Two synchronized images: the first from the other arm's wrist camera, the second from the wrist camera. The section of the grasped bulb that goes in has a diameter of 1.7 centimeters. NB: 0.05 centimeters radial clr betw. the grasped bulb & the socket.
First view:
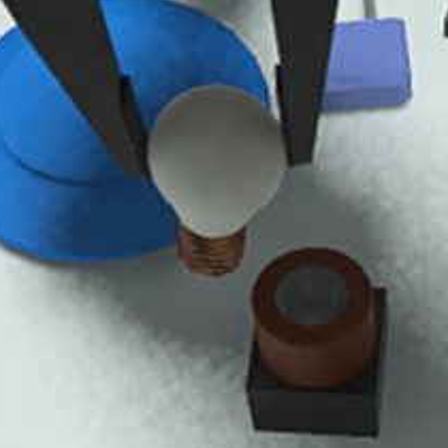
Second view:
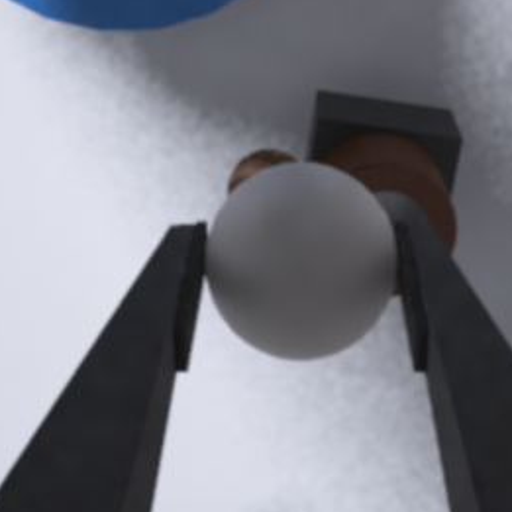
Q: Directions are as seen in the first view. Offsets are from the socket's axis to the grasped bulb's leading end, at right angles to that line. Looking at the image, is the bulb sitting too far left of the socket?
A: Yes
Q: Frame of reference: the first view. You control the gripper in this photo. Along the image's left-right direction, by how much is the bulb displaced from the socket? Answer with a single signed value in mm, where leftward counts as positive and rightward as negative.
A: +22.9 mm
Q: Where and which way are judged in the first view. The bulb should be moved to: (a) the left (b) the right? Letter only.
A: b
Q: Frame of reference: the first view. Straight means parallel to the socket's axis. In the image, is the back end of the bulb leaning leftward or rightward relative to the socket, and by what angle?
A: Rightward, 11°
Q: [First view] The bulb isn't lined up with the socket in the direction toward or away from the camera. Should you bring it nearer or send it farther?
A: Nearer
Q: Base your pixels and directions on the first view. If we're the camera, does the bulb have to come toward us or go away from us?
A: toward us
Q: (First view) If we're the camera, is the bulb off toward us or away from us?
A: away from us
